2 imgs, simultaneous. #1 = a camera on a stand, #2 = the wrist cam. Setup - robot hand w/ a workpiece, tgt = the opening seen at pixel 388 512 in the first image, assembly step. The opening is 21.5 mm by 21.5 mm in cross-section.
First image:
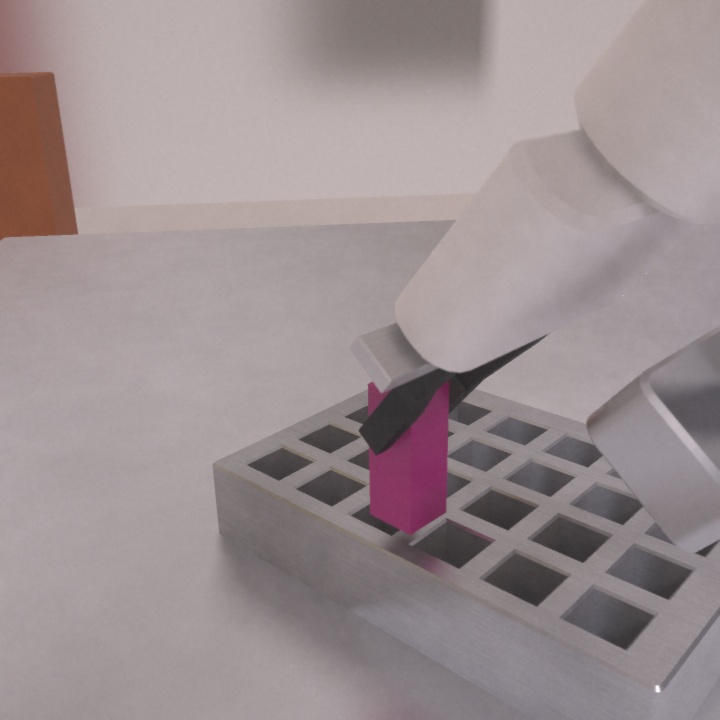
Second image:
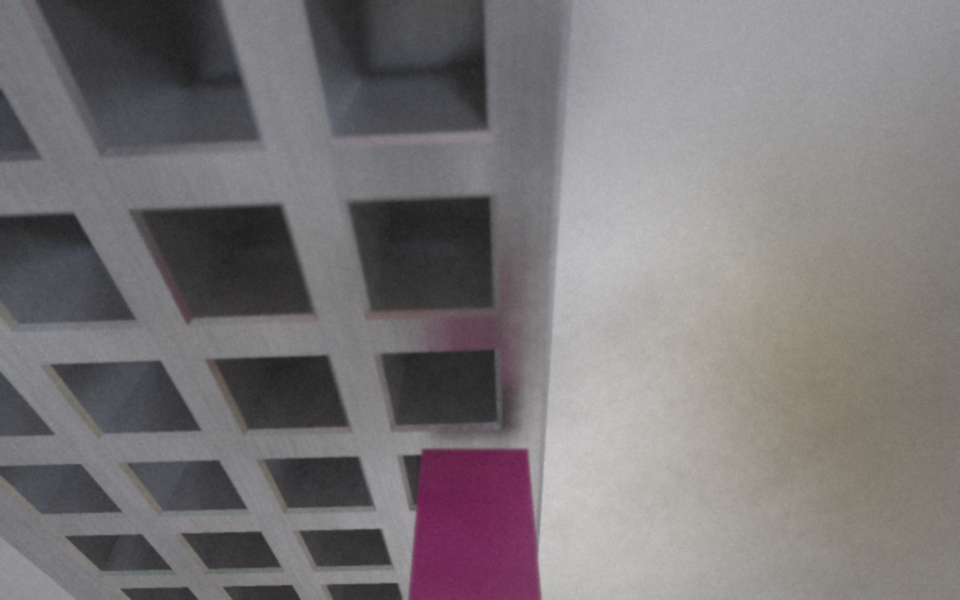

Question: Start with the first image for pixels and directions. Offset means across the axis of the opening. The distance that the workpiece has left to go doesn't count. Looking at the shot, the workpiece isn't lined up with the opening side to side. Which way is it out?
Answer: Right
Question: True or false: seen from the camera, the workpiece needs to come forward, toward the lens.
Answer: False
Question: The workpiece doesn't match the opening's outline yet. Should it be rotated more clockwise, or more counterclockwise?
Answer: It should be rotated more counterclockwise.
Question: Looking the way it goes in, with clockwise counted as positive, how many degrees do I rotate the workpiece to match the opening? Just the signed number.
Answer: -2.6
